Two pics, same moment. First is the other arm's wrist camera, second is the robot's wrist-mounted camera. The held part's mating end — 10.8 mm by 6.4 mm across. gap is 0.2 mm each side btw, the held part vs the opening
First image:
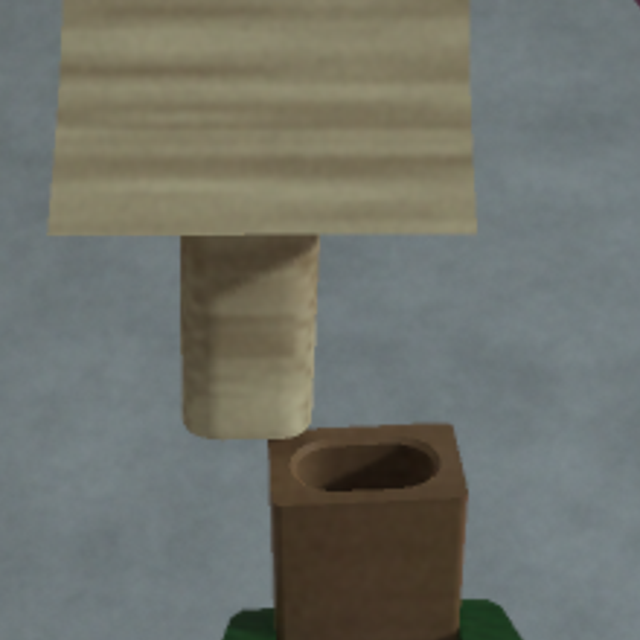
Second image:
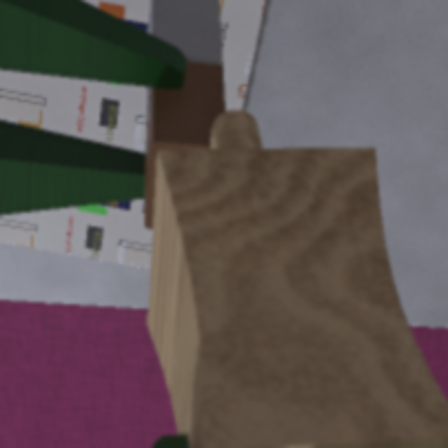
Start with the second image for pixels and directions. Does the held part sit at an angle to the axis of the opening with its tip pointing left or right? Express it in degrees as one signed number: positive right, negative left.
-6
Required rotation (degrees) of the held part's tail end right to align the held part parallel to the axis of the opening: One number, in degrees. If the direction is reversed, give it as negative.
-6
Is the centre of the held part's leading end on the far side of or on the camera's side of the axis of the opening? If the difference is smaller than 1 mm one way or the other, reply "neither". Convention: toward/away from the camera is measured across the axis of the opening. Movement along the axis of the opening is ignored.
camera's side
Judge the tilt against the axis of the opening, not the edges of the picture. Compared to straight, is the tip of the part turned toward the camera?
Yes
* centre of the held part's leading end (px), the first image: (246, 423)
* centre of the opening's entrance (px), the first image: (365, 462)
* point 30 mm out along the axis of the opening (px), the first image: (371, 89)
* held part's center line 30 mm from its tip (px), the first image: (254, 42)
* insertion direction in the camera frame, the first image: [0.04, 0.75, 0.66]
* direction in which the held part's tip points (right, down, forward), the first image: [-0.01, 0.82, 0.58]
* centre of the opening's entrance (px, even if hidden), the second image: (185, 189)
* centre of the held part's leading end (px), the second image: (232, 140)
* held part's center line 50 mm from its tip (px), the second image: (291, 417)
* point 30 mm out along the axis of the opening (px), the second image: (187, 331)
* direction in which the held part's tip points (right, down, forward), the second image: [-0.13, -0.81, 0.57]
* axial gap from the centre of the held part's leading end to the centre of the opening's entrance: 0.6 mm
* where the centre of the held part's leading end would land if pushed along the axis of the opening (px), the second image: (232, 137)
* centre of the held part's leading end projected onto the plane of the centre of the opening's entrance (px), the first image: (246, 430)
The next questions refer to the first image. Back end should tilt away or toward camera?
toward
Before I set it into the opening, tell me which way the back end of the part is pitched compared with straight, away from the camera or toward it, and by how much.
Away from the camera by 6°
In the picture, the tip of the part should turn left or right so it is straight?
right
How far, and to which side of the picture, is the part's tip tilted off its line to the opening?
3° to the left
